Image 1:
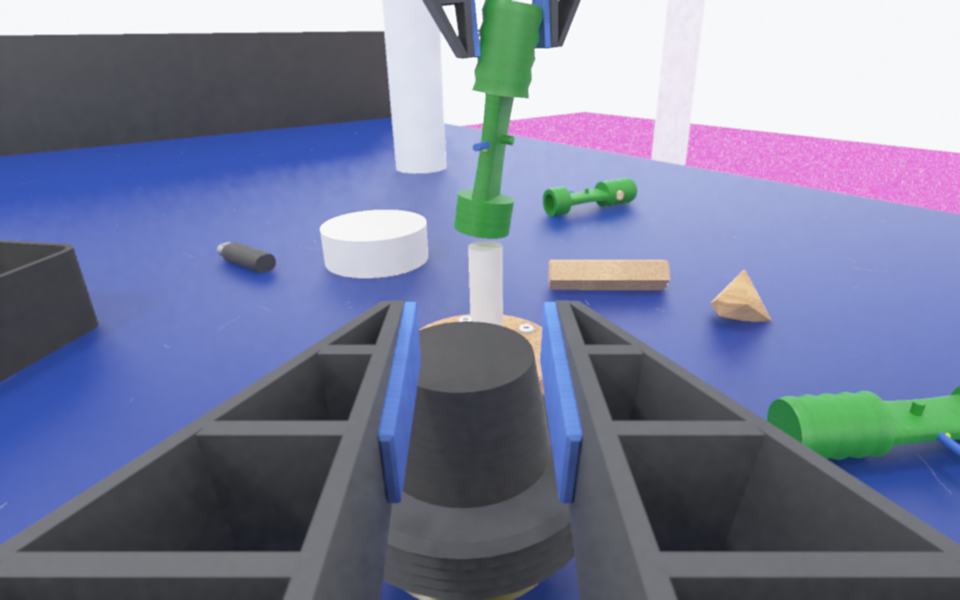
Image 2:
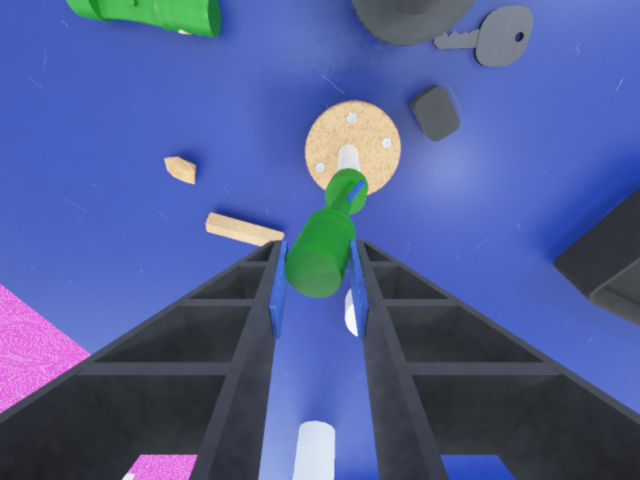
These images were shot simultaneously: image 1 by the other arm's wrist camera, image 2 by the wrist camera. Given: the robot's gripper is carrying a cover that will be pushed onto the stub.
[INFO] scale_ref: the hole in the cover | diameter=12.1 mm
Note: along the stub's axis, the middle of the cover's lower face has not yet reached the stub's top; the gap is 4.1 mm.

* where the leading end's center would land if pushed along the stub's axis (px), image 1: (481, 242)
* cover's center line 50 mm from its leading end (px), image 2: (326, 241)
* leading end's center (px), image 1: (481, 230)
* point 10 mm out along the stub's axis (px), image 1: (484, 216)
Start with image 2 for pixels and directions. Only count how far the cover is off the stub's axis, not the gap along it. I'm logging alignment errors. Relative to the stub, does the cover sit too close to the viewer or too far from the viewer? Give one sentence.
It sits too far from the viewer.
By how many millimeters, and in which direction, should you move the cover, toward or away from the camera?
4 mm toward the camera
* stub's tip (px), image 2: (348, 175)
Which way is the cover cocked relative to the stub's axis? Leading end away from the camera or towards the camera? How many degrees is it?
away, 1 degree
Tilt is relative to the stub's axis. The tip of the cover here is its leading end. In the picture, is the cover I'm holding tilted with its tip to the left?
No
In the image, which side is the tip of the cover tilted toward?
Right
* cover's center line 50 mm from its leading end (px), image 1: (503, 70)
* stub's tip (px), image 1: (485, 246)
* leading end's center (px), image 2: (348, 186)
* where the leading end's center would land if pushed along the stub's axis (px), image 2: (348, 183)
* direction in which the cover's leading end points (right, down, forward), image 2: [0.24, -0.52, 0.82]
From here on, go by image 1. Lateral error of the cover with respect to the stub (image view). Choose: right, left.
Left
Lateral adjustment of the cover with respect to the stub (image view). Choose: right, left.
Right
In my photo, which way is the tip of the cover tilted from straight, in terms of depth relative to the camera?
Toward the camera
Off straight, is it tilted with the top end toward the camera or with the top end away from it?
Top away
